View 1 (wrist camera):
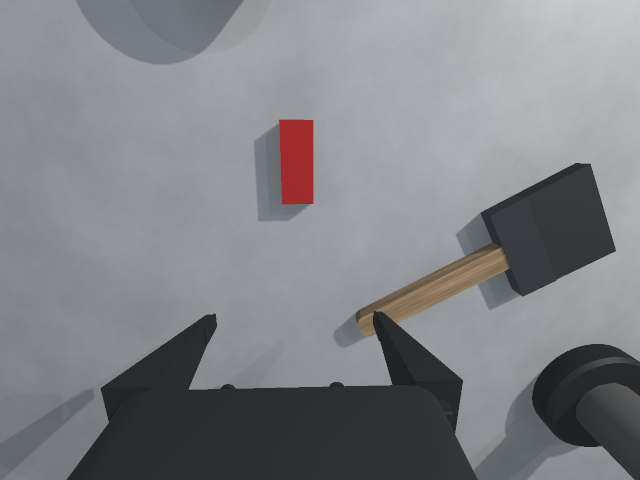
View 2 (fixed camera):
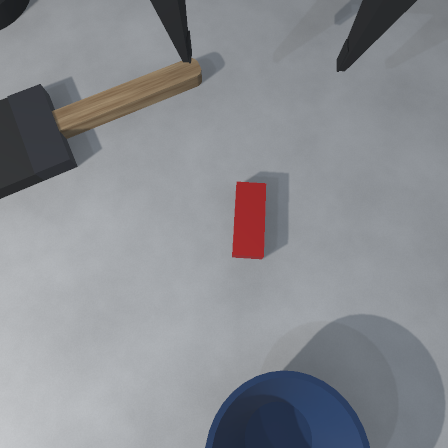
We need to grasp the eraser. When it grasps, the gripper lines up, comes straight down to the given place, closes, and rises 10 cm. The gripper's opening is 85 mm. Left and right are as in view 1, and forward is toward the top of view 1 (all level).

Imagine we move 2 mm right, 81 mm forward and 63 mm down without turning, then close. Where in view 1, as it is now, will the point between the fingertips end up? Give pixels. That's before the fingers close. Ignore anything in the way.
(299, 162)

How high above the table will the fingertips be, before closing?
3 mm

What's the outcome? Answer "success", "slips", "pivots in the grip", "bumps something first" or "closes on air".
success
